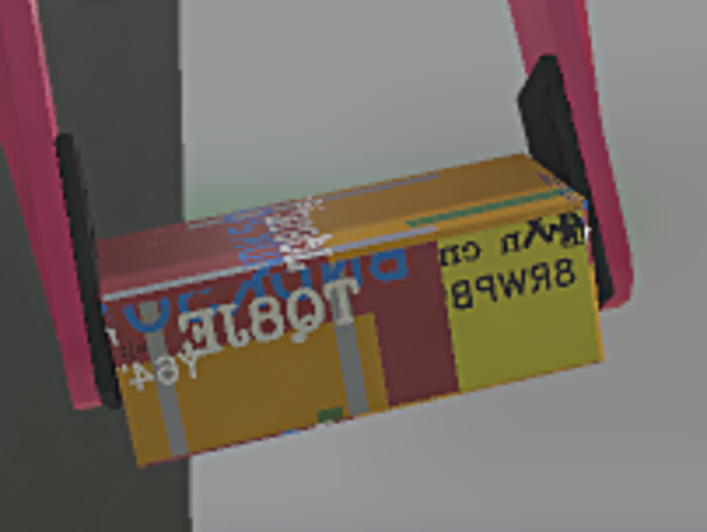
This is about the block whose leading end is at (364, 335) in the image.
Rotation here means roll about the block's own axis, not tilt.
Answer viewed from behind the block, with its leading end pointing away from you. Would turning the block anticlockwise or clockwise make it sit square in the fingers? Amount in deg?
1.9° anticlockwise

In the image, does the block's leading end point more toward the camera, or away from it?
toward

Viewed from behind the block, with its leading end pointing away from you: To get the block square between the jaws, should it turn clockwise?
no

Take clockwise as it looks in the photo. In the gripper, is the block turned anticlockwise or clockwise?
anticlockwise
